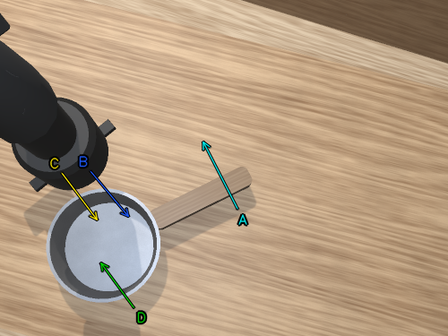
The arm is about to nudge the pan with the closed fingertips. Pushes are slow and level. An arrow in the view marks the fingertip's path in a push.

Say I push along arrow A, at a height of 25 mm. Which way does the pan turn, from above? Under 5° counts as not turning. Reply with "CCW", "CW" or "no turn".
CCW
